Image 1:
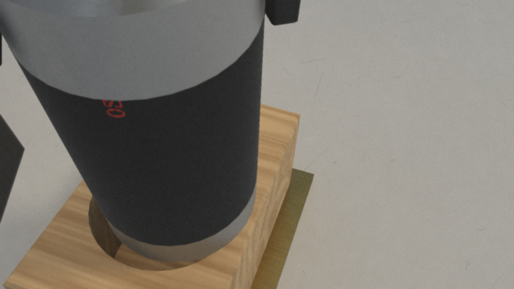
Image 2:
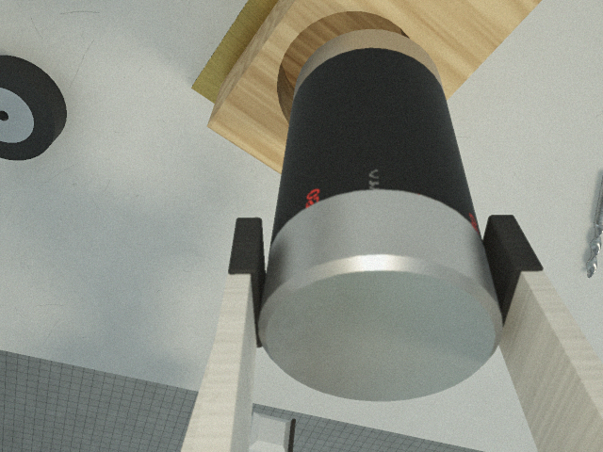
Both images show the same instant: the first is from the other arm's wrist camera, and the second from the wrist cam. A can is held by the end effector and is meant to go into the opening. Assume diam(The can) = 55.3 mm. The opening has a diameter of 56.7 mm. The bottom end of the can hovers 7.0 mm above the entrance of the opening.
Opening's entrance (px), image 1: [165, 203]
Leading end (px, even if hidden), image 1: [181, 191]
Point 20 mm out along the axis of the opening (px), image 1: [160, 169]
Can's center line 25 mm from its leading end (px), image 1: [173, 155]
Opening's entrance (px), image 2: [349, 87]
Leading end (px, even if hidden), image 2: [366, 98]
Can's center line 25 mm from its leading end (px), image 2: [368, 135]
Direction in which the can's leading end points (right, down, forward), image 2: [0.07, -0.68, 0.73]
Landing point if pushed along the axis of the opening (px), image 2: [364, 91]
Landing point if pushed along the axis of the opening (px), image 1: [182, 202]

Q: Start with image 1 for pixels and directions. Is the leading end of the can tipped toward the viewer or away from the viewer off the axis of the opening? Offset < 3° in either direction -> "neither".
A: Away

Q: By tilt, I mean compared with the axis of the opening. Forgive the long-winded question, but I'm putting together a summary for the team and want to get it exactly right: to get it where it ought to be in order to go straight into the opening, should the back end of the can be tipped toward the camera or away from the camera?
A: Away

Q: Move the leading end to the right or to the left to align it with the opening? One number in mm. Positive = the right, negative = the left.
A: -6

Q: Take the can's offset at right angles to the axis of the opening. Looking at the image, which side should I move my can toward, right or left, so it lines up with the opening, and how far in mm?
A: Left, 6 mm

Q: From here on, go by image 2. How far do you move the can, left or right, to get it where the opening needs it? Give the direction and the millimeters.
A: 5 mm left

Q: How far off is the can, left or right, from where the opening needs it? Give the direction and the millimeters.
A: 5 mm right

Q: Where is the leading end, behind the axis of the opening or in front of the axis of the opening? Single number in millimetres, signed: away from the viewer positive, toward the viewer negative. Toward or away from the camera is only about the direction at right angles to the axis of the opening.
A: 3

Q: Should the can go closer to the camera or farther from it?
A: Closer
